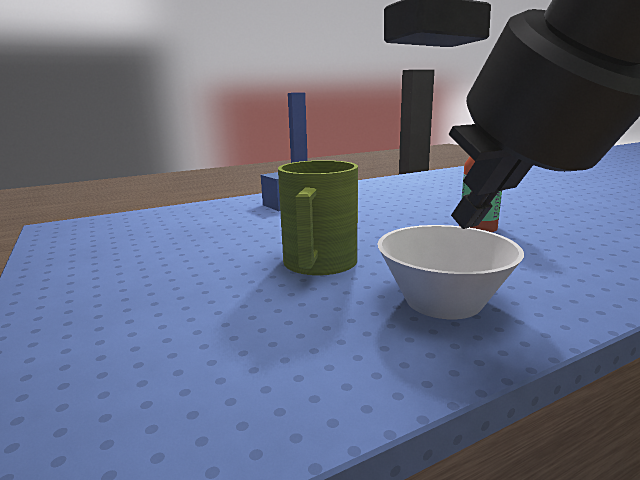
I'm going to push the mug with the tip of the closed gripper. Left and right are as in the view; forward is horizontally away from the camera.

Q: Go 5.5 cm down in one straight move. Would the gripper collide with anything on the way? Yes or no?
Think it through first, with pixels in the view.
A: Path of the gripper's tip: (464, 220) to (457, 293)
Height above the table: 8.2 cm to 2.7 cm
After 3.3 cm, a finger hits the bowl at (459, 273).
Answer: Yes
